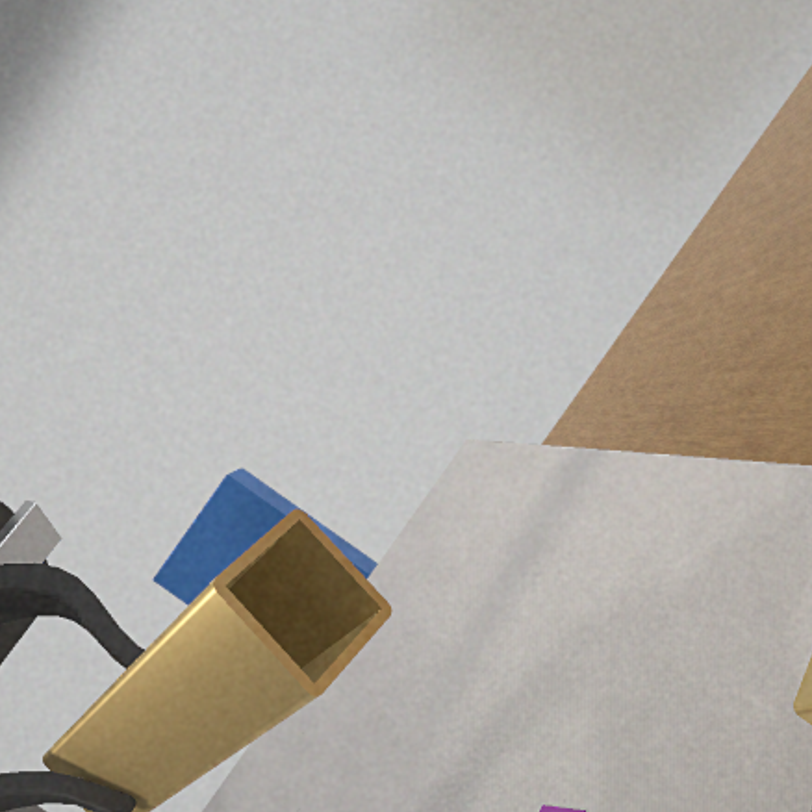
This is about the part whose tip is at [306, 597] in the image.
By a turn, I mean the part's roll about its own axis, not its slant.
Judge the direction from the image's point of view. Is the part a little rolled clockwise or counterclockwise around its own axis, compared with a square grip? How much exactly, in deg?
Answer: 15 degrees clockwise
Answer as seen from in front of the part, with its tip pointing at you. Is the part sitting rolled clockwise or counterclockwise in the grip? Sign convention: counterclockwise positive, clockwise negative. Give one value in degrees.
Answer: -15
